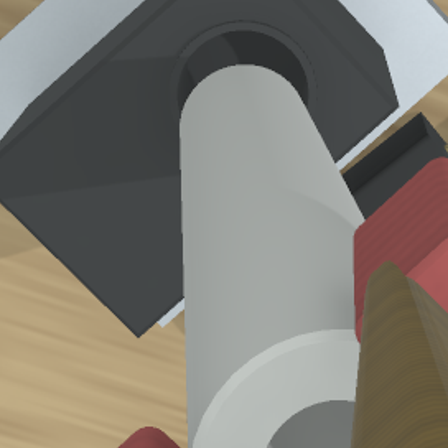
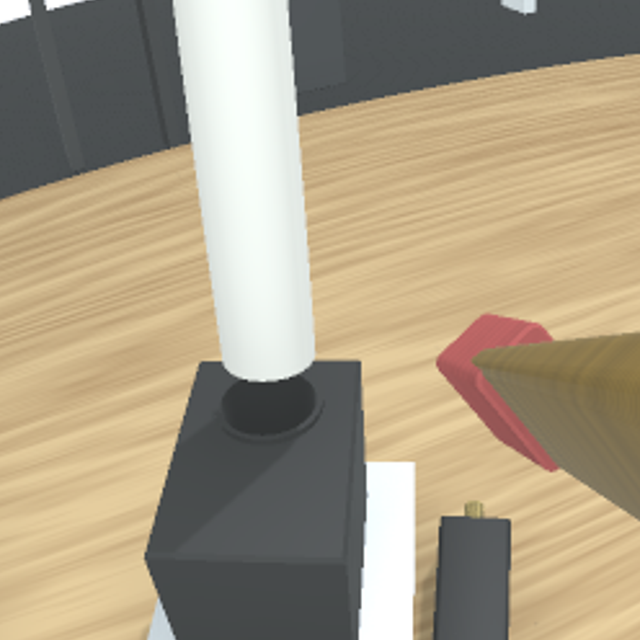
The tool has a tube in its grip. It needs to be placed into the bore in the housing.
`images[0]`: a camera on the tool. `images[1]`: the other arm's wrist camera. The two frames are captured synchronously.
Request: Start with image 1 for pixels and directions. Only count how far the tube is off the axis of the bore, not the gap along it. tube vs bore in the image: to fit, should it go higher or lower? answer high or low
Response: high
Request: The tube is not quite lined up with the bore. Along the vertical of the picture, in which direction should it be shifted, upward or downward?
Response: Upward
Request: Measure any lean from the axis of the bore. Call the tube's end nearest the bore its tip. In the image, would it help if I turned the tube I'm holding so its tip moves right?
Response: Yes
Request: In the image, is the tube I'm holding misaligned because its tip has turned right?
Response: No
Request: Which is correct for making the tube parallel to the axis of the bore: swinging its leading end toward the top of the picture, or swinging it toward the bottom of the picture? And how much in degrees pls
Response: Up, 4 degrees
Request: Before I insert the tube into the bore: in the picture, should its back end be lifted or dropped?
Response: Dropped
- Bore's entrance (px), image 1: (243, 94)
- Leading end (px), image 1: (244, 127)
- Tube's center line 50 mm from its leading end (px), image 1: (264, 206)
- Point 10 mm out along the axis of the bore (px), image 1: (240, 109)
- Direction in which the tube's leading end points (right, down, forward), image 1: [-0.18, -0.09, 0.98]
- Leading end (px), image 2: (268, 355)
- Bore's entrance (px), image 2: (268, 401)
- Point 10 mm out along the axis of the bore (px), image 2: (263, 367)
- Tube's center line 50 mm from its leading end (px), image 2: (244, 128)
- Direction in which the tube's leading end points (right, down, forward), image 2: [0.09, 0.81, 0.58]
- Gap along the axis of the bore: 14.0 mm
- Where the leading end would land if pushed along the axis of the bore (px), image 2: (276, 403)
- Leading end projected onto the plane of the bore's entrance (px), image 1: (247, 105)
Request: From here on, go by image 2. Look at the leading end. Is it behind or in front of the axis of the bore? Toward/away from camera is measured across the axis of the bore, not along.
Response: In front
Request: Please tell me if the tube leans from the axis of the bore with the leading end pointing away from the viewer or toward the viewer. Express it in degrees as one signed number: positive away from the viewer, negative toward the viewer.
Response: -6
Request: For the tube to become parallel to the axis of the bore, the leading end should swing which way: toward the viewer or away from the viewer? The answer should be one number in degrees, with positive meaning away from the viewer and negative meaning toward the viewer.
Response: 6
